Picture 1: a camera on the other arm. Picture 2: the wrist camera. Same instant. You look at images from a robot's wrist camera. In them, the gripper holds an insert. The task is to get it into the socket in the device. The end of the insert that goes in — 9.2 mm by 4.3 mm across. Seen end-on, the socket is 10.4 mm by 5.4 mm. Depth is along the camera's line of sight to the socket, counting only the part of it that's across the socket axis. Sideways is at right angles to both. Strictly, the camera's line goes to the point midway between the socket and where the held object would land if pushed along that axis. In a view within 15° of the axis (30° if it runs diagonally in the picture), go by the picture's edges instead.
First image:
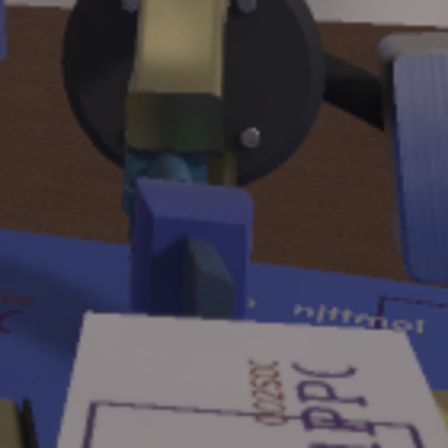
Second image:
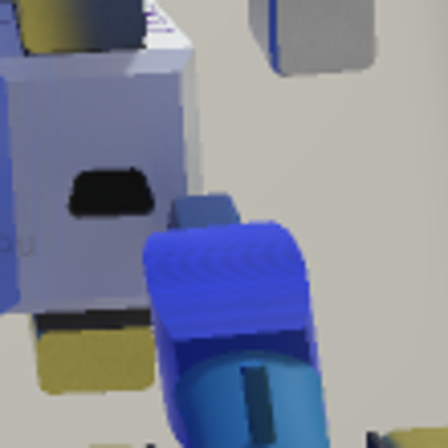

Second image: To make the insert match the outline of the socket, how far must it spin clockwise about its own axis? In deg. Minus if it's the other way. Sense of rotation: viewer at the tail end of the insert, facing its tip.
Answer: 5

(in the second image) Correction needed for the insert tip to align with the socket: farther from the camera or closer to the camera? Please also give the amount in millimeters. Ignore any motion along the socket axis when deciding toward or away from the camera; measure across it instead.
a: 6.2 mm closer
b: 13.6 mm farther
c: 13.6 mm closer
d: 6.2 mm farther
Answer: a

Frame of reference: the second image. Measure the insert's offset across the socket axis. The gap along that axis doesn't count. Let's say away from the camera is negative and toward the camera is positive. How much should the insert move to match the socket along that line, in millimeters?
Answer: +6.2 mm

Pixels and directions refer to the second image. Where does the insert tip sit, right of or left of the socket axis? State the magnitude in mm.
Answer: 9.3 mm right

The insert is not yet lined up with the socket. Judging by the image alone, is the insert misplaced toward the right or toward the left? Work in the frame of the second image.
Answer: Toward the right

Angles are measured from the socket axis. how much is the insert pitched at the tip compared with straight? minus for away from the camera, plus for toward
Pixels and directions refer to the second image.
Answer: +3°

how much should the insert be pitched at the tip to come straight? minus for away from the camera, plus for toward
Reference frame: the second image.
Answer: -3°
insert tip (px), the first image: x=214, y=312
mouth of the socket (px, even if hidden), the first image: x=235, y=422
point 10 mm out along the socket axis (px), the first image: x=231, y=383
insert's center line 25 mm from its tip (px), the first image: x=193, y=259
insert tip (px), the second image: x=202, y=210
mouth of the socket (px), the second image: x=110, y=193
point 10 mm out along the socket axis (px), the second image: x=122, y=218
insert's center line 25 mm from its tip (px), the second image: x=225, y=303
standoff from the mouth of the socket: 2.9 mm
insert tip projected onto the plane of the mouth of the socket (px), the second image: x=197, y=203
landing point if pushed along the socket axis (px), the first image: x=215, y=322
